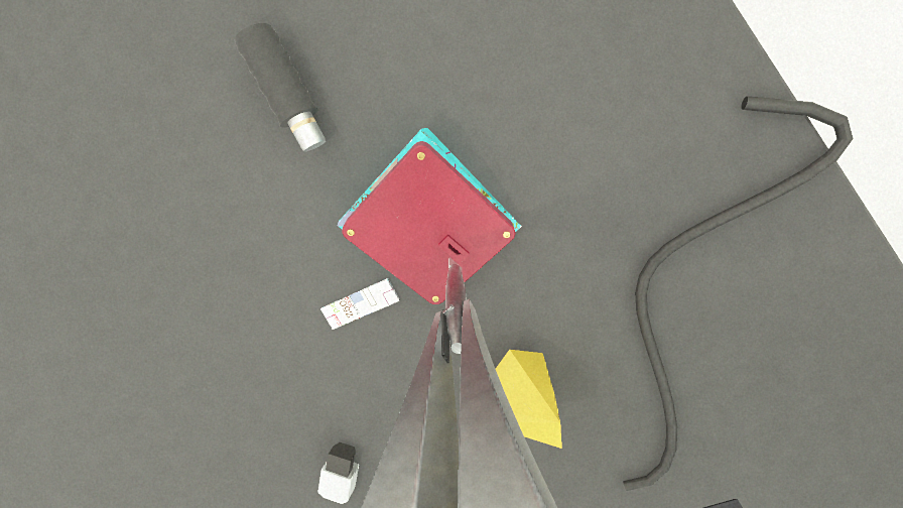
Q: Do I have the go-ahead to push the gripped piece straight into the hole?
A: Yes. It's lined up and straight, so slide it straight in.

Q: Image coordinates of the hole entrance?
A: [453, 250]

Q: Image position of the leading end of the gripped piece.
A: [454, 263]

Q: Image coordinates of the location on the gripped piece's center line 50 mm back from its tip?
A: [456, 315]

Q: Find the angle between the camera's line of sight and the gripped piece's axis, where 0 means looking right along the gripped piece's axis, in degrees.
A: 28°

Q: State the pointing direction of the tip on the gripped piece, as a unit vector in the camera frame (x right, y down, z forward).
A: [-0.02, -0.48, 0.87]

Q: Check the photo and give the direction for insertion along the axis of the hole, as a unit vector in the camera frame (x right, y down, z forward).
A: [-0.01, -0.48, 0.87]

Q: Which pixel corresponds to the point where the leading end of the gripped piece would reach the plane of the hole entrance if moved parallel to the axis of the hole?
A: [454, 250]

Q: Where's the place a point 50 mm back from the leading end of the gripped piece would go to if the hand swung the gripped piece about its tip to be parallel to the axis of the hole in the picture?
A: [456, 315]
